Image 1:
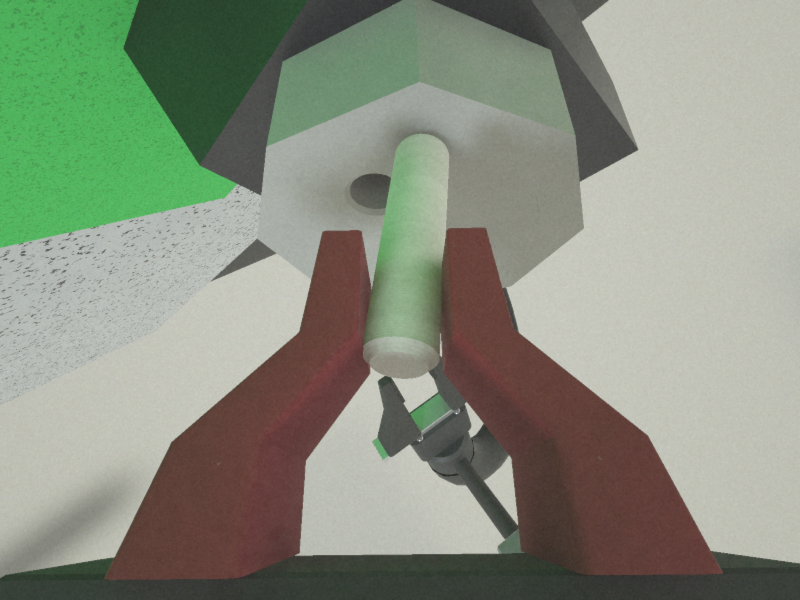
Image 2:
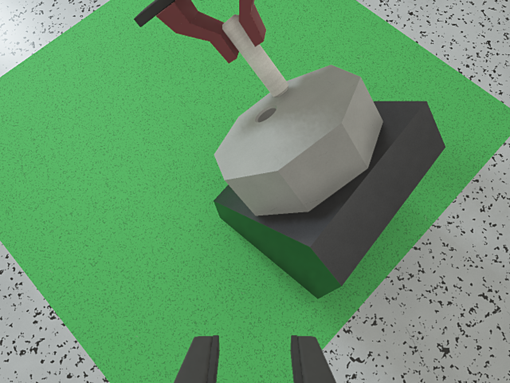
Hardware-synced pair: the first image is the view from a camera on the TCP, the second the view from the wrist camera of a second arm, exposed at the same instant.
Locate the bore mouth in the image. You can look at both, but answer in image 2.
(265, 113)

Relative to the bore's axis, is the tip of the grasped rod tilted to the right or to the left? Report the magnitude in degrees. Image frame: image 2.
Right, 3.1°

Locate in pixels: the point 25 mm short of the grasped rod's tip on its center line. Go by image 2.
(258, 60)

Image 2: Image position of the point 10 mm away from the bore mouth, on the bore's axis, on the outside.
(257, 101)

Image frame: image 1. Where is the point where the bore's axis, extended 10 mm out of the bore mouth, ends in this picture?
(374, 226)

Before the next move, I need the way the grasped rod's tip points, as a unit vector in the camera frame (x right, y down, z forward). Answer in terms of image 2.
[0.62, 0.71, 0.34]

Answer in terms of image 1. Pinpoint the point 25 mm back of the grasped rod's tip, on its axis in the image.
(414, 230)

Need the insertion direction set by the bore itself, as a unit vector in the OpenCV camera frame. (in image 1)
[-0.01, -0.89, 0.45]

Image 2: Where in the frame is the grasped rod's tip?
(282, 92)

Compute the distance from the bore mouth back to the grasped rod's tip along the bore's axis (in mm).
1 mm

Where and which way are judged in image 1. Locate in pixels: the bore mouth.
(375, 196)

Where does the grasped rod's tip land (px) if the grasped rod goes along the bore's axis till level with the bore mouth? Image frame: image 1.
(422, 151)

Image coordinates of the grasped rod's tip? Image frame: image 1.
(422, 154)

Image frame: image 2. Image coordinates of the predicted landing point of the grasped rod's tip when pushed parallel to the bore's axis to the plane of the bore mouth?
(283, 93)

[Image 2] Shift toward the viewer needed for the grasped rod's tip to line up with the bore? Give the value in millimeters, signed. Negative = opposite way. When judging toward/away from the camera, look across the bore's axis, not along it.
11

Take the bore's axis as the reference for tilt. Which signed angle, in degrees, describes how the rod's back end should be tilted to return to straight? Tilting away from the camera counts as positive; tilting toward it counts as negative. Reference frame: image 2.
-10.0°

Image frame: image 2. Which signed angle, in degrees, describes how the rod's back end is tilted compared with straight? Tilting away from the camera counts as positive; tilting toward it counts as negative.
+10.0°
